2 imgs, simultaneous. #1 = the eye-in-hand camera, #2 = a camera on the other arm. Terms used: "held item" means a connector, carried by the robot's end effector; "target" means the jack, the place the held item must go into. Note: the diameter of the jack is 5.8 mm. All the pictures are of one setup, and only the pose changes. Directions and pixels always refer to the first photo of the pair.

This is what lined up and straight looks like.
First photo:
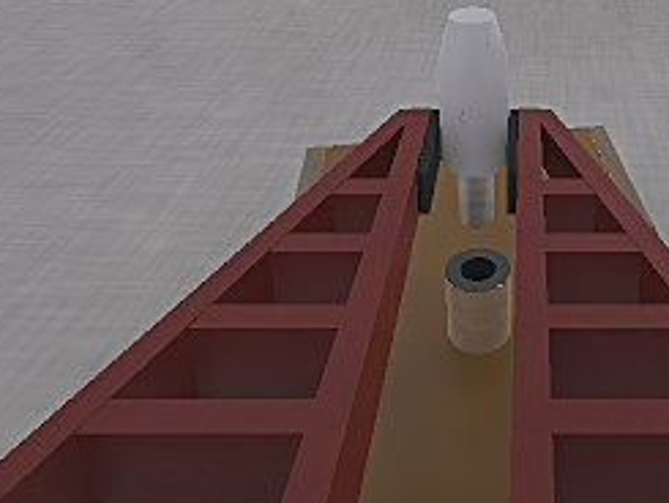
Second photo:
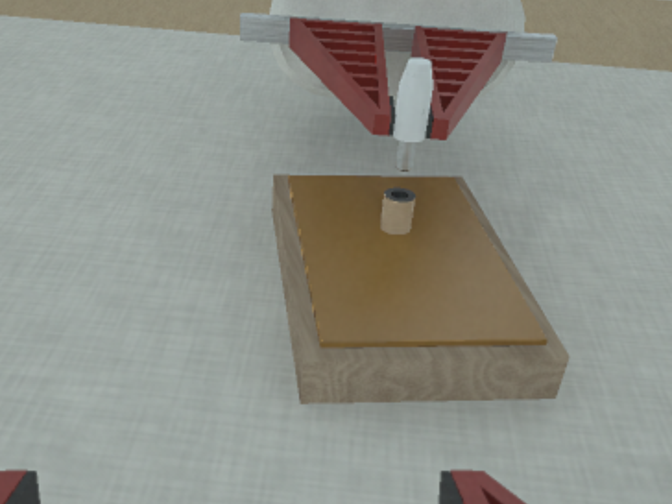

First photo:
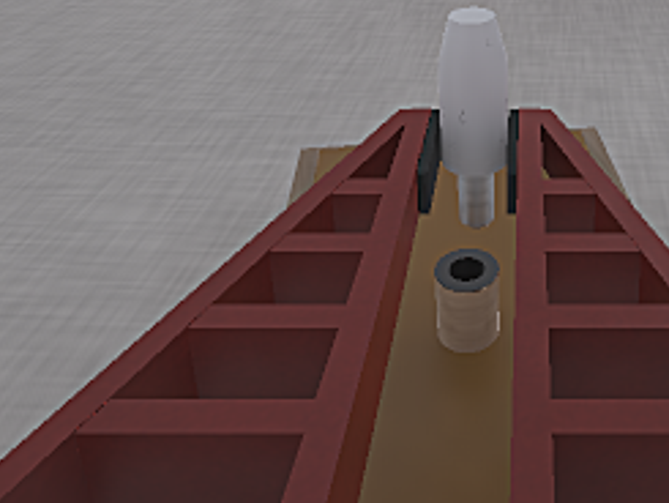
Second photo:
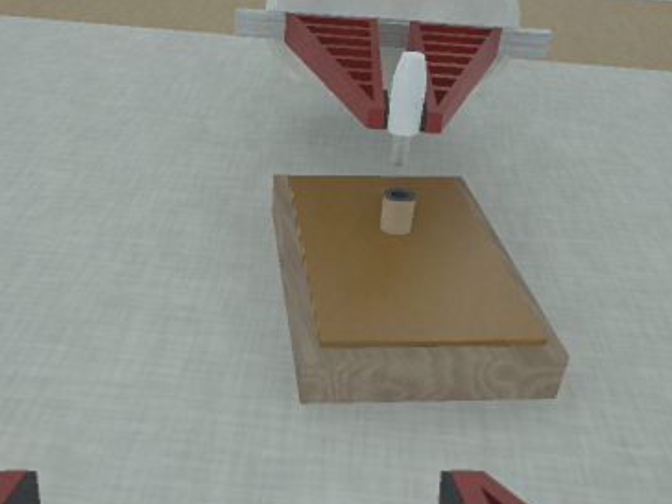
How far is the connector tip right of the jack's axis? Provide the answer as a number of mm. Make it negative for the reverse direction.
+2

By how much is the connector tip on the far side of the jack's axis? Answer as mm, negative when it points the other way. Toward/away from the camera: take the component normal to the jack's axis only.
-2

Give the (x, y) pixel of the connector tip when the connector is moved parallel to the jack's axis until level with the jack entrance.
(478, 275)

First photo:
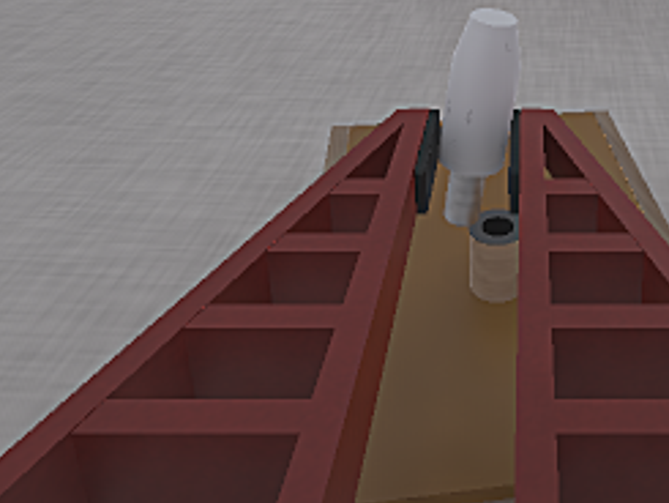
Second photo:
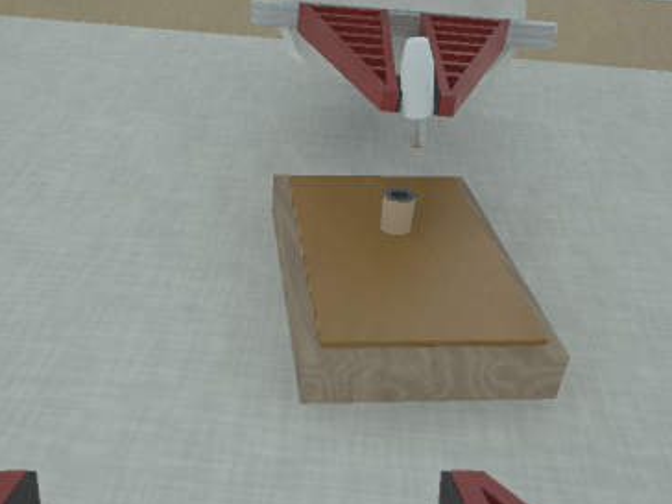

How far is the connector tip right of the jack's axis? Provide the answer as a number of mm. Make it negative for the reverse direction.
-6

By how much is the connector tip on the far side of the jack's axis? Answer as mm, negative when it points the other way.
-14

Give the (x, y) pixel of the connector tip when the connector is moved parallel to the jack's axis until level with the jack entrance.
(461, 280)

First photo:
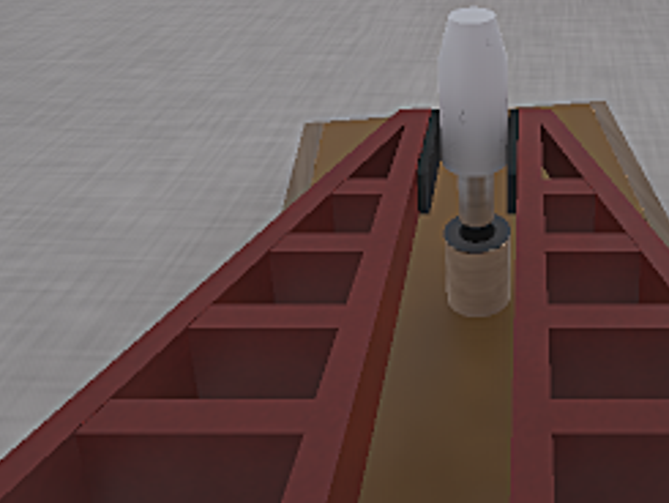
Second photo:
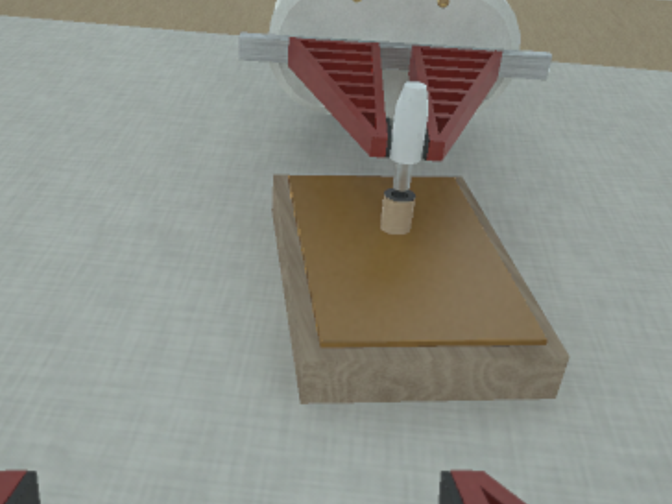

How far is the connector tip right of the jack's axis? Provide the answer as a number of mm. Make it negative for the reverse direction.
0

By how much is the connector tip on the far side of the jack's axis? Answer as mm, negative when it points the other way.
0

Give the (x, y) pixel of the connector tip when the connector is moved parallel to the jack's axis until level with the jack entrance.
(477, 231)
